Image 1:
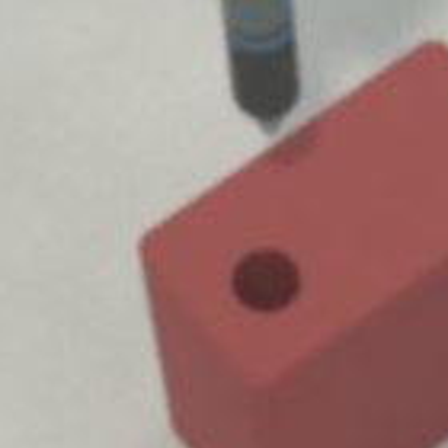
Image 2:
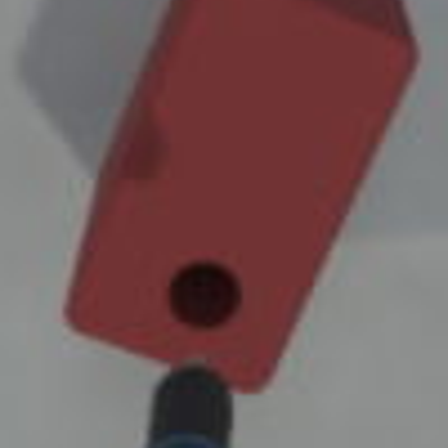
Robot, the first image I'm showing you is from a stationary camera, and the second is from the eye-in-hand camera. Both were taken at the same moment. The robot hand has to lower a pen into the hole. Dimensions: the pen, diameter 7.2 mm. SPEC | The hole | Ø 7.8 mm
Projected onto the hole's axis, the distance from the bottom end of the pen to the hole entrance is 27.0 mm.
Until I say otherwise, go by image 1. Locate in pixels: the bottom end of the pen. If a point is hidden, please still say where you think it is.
(271, 136)
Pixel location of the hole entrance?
(266, 280)
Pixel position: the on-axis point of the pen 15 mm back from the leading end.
(263, 66)
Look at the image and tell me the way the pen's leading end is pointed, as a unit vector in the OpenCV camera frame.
[-0.01, 0.29, 0.96]
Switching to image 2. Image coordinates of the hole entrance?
(204, 295)
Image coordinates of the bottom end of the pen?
(195, 359)
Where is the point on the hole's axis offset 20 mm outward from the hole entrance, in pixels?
(198, 368)
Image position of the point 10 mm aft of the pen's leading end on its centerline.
(192, 402)
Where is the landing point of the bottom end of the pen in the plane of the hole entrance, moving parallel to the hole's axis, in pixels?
(203, 261)
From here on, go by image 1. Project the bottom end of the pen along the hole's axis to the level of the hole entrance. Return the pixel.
(284, 252)
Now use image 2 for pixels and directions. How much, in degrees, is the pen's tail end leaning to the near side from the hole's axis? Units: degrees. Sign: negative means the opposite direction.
0
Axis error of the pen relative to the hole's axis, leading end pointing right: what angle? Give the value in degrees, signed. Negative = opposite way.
0
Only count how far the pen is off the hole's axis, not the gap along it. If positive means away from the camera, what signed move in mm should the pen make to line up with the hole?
+4 mm
